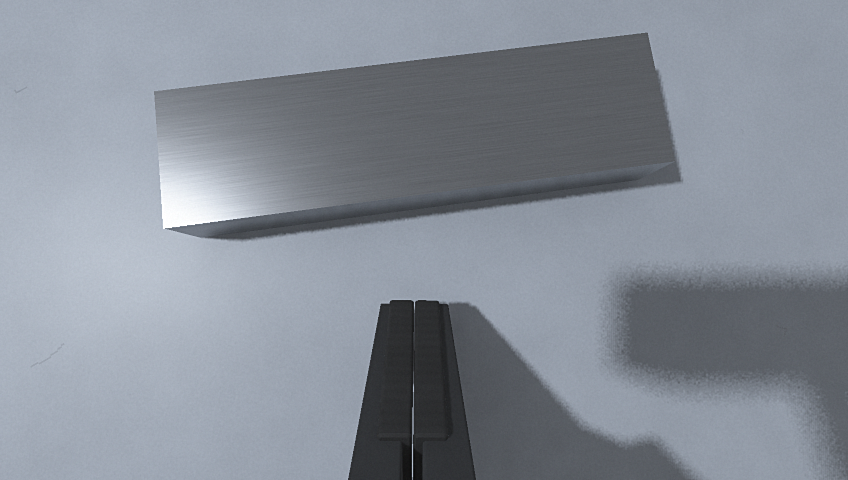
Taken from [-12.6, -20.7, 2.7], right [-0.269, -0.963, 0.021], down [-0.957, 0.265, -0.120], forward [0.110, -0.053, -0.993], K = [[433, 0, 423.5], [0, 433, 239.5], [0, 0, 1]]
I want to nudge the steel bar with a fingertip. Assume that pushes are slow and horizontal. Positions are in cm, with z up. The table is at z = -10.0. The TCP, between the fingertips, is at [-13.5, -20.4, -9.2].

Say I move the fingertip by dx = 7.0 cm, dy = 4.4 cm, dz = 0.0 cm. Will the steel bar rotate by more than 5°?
Yes.

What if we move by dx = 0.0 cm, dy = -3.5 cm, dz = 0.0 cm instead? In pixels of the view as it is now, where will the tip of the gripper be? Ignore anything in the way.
[535, 295]

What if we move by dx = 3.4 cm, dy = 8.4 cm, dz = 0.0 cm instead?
[77, 290]

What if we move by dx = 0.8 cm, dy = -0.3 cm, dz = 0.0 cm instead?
[415, 297]
